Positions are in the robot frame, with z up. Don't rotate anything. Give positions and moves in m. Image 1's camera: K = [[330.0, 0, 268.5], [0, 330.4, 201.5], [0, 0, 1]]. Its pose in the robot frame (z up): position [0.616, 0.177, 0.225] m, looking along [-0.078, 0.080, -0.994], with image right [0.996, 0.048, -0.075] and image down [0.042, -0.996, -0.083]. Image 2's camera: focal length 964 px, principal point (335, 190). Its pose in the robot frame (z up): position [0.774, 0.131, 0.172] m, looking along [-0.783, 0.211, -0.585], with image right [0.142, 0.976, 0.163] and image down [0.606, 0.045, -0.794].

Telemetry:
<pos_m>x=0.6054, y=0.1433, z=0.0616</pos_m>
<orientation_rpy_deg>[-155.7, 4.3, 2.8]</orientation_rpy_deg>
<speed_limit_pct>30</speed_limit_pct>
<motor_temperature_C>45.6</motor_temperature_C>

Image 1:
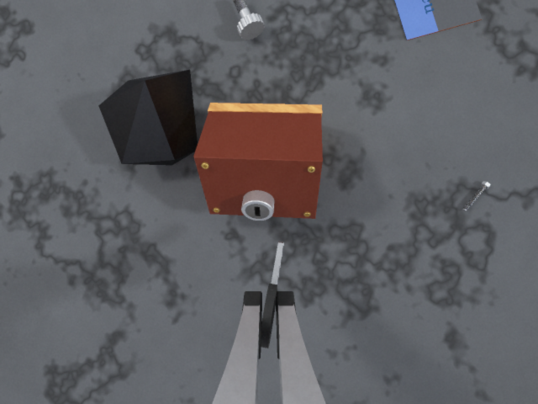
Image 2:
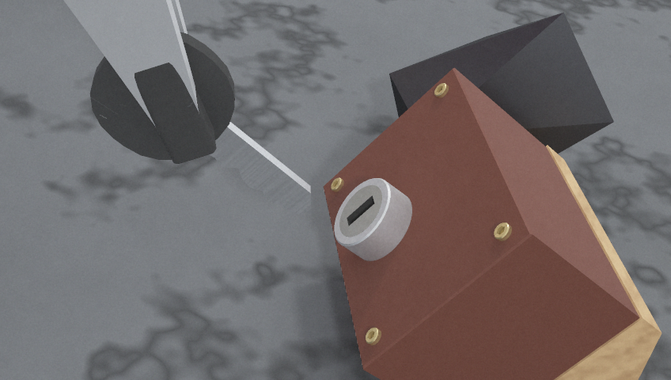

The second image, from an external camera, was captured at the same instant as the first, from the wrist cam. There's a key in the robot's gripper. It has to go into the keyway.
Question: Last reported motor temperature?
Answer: 45.6 C
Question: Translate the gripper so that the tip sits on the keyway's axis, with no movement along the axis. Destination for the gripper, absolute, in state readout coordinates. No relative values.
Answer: x=0.5901, y=0.1433, z=0.0615
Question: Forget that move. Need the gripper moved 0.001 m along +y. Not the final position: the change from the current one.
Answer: x=0.0000, y=0.0010, z=0.0000
